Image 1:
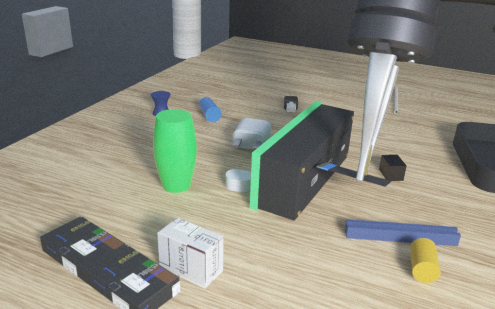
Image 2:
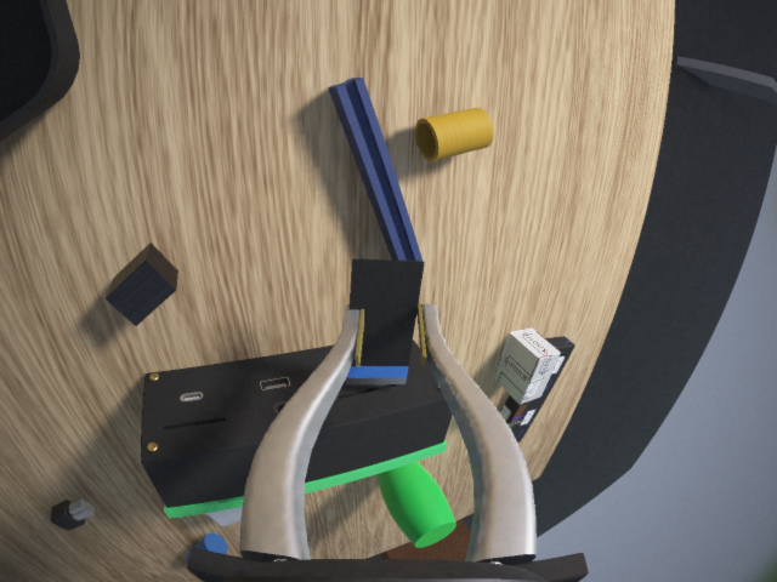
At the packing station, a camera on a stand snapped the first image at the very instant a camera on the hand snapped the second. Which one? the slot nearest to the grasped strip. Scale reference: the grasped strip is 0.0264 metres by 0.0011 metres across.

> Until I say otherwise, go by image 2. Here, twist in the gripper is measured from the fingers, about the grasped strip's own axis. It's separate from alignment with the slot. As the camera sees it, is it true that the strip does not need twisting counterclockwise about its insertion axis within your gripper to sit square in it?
Yes
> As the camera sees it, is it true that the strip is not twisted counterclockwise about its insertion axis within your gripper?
No
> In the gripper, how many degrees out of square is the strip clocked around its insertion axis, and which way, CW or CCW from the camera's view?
8° CCW
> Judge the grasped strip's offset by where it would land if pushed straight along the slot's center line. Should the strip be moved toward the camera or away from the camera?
away from the camera
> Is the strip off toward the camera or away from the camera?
toward the camera
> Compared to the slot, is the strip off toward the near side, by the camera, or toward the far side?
Toward the near side, 1.3 mm.
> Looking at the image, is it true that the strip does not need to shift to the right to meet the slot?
Yes
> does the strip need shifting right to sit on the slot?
no
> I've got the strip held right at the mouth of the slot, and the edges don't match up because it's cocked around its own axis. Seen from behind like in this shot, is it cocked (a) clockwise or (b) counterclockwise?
a
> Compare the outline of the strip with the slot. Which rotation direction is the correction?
Counterclockwise
